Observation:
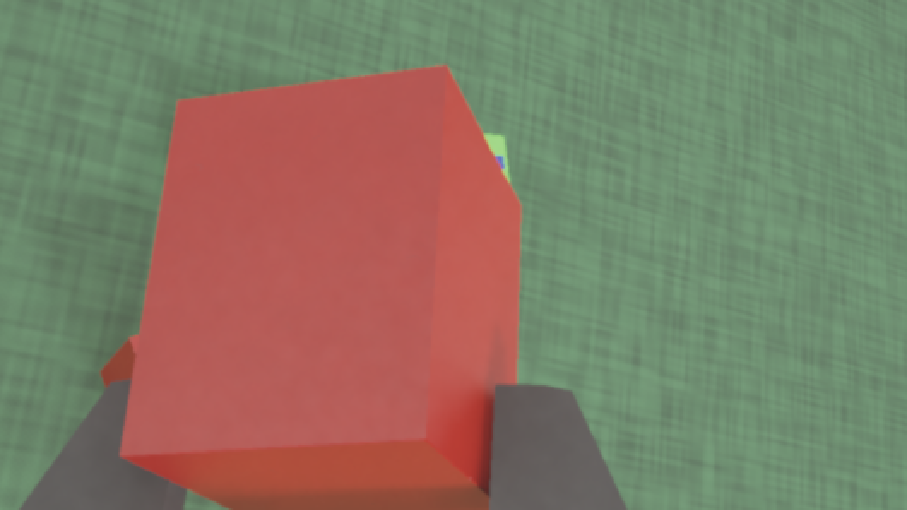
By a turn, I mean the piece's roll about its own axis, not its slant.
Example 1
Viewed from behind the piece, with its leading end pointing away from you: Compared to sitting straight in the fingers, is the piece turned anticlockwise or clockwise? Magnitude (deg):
14° anticlockwise
